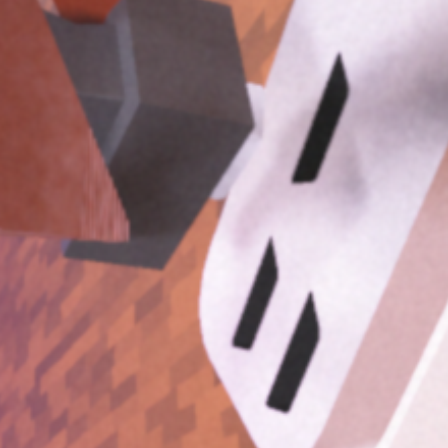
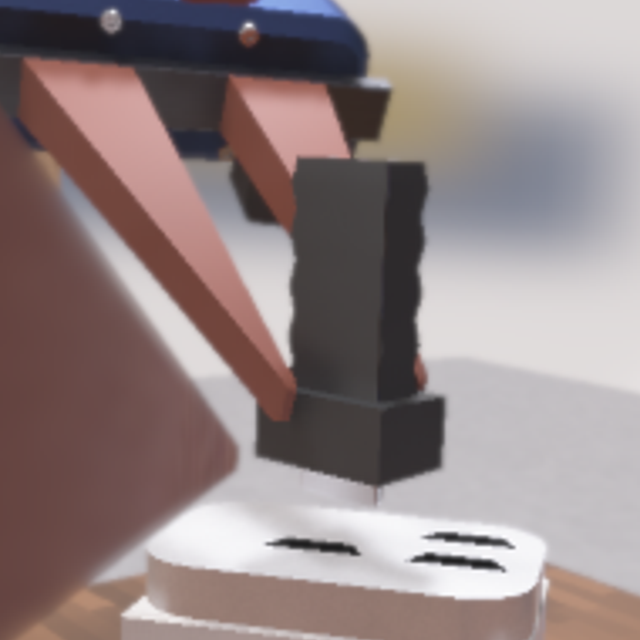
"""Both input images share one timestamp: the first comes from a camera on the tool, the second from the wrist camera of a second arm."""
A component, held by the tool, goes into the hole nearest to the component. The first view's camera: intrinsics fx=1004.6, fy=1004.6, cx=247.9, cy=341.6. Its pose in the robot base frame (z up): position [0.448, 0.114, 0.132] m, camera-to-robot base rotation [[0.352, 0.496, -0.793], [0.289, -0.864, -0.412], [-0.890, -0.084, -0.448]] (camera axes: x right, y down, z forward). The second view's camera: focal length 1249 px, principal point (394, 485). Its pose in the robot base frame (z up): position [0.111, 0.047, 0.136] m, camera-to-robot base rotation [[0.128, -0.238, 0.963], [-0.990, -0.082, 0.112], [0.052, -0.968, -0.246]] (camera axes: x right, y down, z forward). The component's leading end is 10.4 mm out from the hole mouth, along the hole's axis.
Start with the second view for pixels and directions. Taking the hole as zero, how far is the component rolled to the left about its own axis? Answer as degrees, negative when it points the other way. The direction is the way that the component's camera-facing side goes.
26
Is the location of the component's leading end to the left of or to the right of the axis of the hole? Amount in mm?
right, 5 mm
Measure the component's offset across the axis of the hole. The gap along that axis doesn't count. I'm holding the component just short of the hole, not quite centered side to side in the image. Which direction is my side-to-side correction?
Leftward.
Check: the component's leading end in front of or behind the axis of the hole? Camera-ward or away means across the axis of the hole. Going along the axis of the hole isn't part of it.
in front
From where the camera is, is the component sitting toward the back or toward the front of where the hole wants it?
front
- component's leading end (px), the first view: (238, 153)
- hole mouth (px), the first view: (322, 127)
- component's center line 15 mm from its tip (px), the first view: (129, 132)
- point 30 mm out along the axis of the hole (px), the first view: (104, 81)
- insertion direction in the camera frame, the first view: [0.89, 0.08, 0.45]
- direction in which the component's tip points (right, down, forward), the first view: [0.89, 0.09, 0.44]
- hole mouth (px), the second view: (315, 545)
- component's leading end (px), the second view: (346, 495)
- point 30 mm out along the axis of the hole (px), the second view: (321, 388)
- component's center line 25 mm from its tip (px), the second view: (352, 361)
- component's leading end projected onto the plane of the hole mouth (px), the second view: (344, 548)
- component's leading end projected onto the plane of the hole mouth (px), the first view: (308, 166)
